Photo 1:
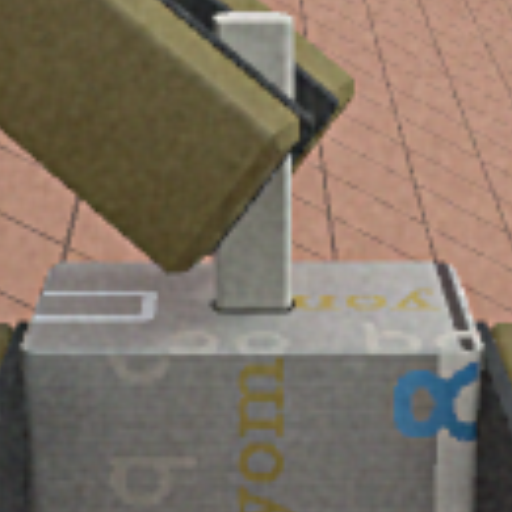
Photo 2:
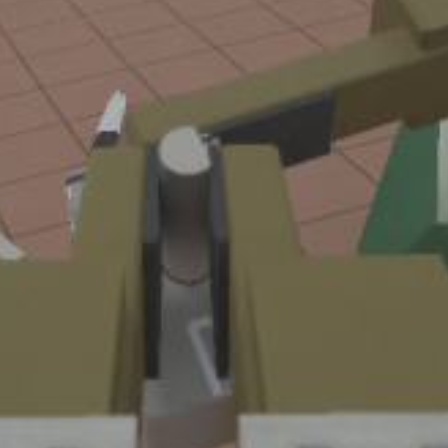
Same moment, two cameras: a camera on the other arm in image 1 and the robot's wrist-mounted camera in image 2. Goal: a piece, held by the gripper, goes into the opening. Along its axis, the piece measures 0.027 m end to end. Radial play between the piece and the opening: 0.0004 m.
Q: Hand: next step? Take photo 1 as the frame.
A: It's lined up and straight, so slide it straight in.
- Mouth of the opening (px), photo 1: (253,304)
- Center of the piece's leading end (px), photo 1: (253,302)
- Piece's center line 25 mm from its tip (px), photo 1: (253,36)
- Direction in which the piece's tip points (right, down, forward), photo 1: [0.00, 0.98, 0.21]
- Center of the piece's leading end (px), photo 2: (188,259)
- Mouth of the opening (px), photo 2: (188,260)
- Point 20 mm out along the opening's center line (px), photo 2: (188,180)
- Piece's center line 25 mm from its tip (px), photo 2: (187,157)
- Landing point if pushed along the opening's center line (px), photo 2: (188,260)
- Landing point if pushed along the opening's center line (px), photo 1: (253,304)
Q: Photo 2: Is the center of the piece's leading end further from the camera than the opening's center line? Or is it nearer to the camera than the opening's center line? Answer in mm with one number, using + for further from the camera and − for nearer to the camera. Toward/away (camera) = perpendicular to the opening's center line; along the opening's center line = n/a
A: 0.0
